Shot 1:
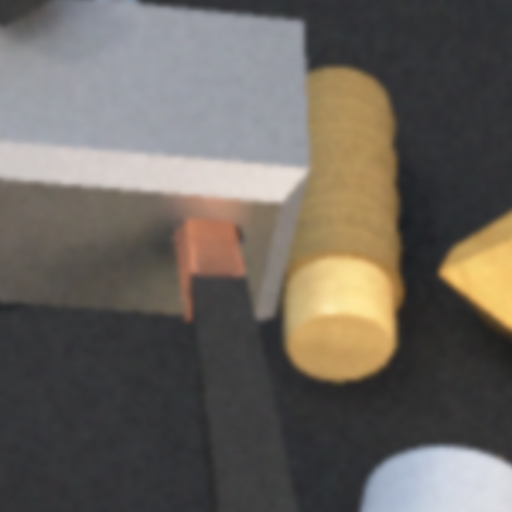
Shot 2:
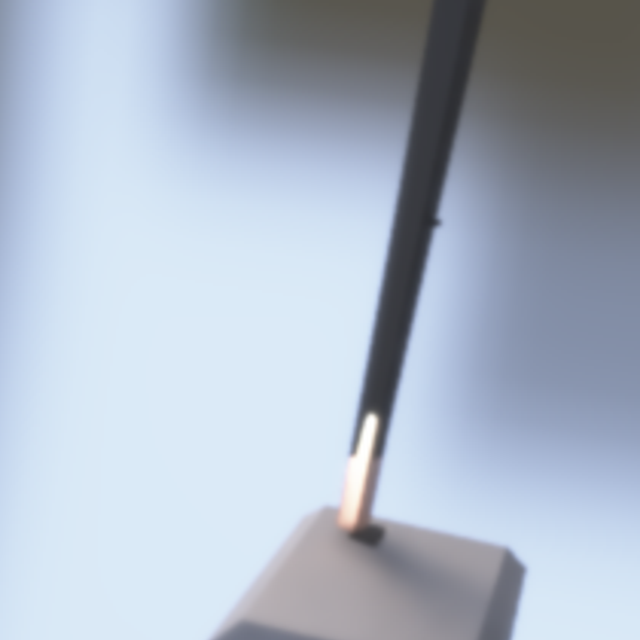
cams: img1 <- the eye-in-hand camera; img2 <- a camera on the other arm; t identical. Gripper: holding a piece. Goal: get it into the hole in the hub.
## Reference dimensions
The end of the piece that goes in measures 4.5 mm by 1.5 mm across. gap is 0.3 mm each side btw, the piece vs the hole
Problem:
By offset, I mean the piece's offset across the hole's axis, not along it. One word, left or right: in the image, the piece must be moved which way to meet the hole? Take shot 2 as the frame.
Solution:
right
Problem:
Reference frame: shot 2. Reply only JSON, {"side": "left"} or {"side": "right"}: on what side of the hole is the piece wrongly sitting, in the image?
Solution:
{"side": "left"}
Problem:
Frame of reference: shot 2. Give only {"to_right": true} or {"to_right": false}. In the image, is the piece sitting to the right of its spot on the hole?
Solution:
{"to_right": false}
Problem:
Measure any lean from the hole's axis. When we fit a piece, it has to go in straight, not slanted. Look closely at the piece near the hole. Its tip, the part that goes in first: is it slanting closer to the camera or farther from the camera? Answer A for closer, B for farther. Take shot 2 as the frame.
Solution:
A
